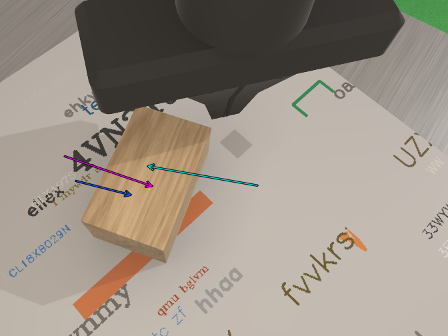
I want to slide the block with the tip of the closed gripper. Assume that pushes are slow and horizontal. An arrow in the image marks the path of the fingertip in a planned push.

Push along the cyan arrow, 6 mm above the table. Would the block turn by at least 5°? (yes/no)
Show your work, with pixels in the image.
The push goes from (257, 185) to (148, 166).
In the image, it goes mostly left.
The center of mass is at (151, 183). Projected to the push's height, it's at (153, 189).
The push's line passes above the center of mass.
Pushing left, above the center of mass, turns it counterclockwise.
Answer: yes
